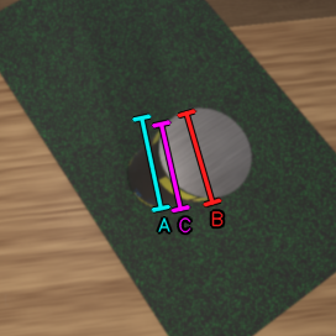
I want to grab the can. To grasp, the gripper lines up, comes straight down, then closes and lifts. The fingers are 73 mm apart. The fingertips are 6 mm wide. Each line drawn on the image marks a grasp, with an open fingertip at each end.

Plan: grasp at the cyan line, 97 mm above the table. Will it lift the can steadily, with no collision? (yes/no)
no
